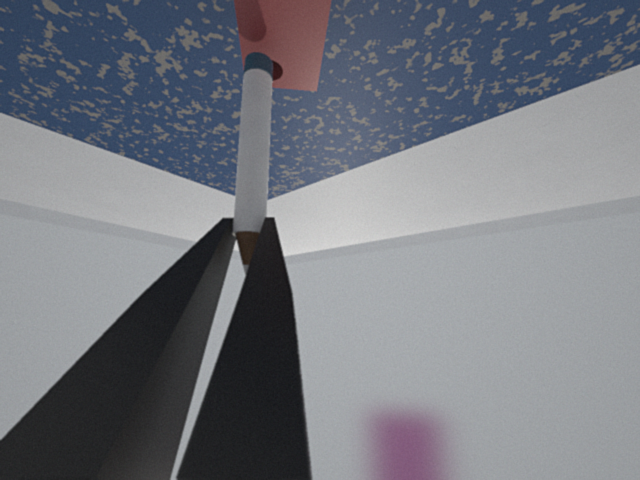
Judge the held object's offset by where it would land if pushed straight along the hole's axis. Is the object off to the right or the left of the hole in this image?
The left
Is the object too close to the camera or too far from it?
Too close
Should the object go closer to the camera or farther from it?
Farther
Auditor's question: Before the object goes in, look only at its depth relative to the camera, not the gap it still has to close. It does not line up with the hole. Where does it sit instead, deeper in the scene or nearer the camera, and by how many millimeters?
Nearer the camera, 12.5 mm
